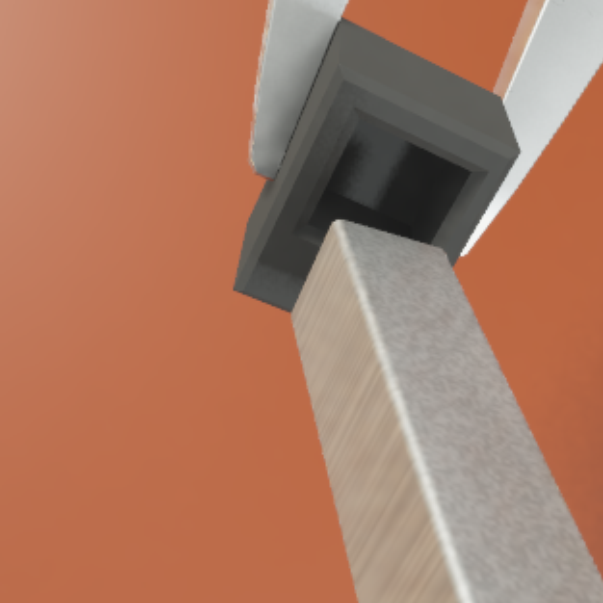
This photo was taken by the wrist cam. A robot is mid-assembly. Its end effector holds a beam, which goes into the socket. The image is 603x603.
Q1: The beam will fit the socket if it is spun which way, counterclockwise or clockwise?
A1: clockwise
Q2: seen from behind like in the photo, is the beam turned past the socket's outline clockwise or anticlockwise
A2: anticlockwise
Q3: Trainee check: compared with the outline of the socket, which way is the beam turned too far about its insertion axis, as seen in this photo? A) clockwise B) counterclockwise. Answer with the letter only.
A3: B
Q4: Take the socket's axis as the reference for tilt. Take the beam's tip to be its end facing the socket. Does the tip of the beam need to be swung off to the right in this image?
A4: Yes.
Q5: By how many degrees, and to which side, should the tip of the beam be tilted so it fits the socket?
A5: 10° to the right
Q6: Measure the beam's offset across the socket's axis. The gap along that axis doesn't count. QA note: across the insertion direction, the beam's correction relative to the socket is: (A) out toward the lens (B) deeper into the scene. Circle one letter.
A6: A
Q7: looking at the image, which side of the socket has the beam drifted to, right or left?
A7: left
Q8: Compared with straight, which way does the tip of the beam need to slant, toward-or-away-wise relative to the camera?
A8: Away from the camera
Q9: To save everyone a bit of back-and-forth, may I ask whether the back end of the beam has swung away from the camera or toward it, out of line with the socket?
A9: Away
